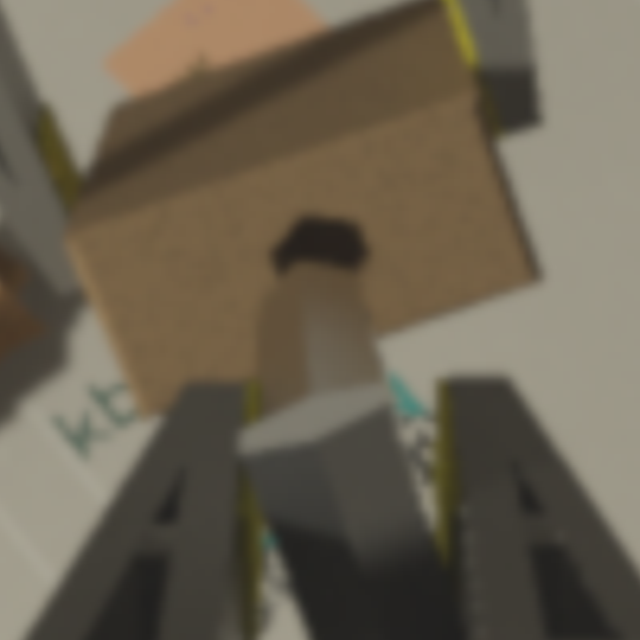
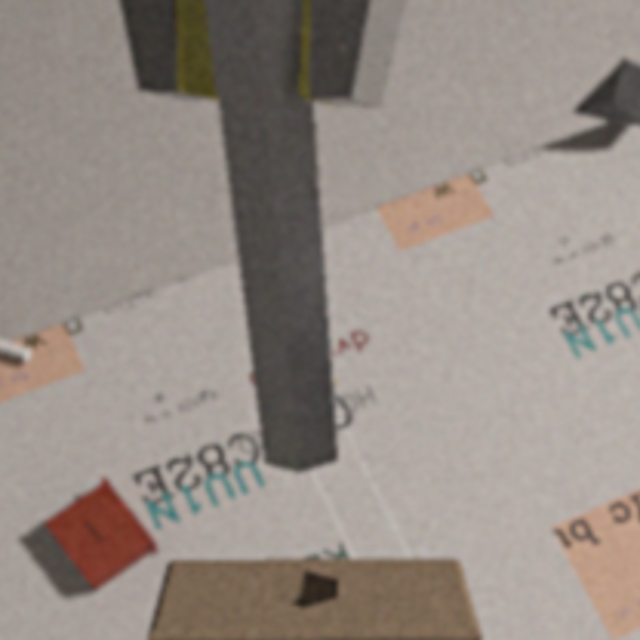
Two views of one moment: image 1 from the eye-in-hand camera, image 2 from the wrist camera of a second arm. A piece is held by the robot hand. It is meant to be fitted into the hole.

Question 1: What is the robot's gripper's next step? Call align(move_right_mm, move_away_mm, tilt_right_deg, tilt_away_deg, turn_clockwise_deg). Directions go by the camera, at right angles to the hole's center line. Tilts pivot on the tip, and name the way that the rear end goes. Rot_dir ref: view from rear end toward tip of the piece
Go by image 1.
align(0.7, 1.7, -1, 9, -2)
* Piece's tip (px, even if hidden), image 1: [316, 314]
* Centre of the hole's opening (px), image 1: [322, 262]
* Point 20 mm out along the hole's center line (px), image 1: [325, 338]
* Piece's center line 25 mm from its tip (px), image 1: [325, 381]
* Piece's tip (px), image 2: [302, 455]
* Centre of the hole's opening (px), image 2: [303, 588]
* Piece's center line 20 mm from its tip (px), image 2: [285, 287]
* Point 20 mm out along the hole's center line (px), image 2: [301, 441]
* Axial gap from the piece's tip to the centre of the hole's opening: 18.9 mm
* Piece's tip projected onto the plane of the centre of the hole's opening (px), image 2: [304, 595]
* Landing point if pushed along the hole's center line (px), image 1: [315, 244]
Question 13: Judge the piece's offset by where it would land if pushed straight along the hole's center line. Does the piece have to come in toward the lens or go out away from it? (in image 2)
out
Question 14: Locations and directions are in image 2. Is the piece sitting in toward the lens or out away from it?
in
